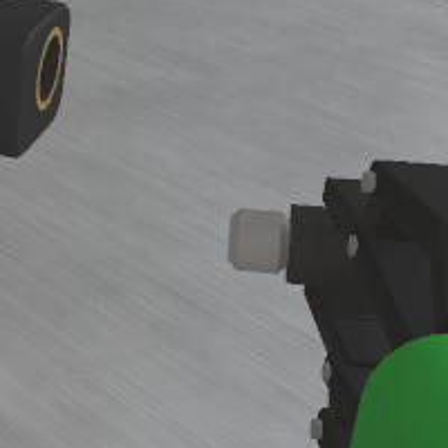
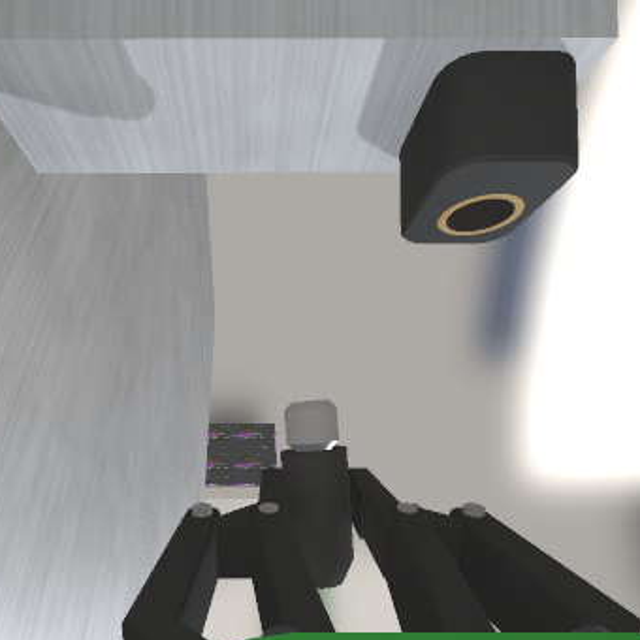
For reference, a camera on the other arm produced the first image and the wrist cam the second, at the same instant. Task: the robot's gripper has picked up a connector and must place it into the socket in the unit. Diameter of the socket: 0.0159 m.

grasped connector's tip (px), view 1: (228, 238)
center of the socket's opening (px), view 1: (49, 68)
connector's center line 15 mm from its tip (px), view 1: (293, 244)
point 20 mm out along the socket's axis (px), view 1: (134, 84)
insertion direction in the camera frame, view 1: [-0.92, -0.20, 0.35]
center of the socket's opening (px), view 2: (479, 216)
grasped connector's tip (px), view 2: (309, 400)
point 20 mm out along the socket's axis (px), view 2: (481, 293)
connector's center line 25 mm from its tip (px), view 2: (315, 486)
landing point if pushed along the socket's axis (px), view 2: (308, 249)
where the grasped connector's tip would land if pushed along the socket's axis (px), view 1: (53, 199)
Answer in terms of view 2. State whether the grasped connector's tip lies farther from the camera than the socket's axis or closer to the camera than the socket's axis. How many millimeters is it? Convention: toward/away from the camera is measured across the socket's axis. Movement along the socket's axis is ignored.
5.6 mm farther
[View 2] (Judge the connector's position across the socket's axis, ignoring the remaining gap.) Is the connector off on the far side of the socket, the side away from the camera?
Yes
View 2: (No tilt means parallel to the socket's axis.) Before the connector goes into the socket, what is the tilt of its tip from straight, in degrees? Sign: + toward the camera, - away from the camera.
+9°
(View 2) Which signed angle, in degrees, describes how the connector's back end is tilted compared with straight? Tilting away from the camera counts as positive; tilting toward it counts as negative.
+9°
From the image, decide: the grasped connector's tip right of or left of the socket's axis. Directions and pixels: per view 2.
left
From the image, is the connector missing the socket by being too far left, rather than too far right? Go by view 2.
Yes
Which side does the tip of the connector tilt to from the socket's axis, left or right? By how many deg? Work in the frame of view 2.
2° left
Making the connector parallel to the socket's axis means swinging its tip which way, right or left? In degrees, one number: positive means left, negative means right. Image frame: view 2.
-2
